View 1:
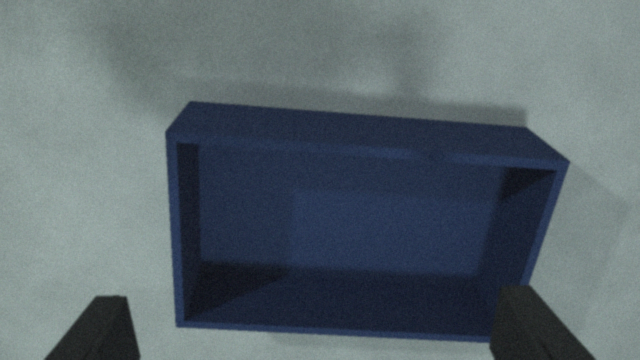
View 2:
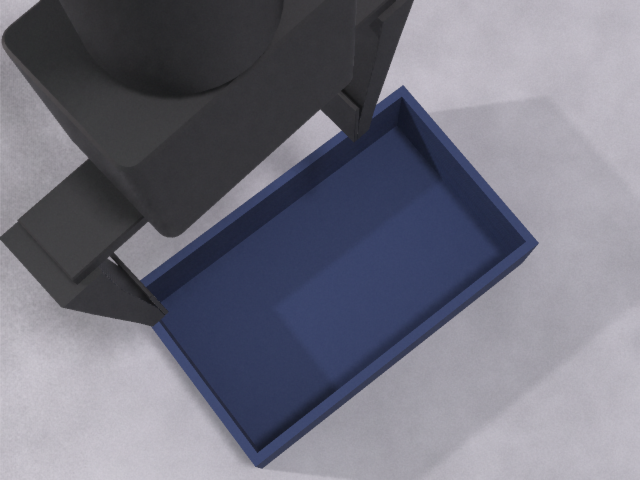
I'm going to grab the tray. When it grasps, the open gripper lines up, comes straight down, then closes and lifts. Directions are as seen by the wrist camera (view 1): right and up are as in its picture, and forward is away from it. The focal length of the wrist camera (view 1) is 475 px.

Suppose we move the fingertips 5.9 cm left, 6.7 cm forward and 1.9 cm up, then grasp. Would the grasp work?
No.

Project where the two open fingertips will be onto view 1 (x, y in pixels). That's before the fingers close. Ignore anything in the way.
(52, 226) and (285, 220)

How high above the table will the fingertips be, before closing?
4.3 cm

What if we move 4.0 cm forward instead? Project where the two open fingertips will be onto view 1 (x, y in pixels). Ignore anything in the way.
(181, 290) and (450, 283)

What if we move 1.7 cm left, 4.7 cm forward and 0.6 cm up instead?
(138, 267) and (397, 261)
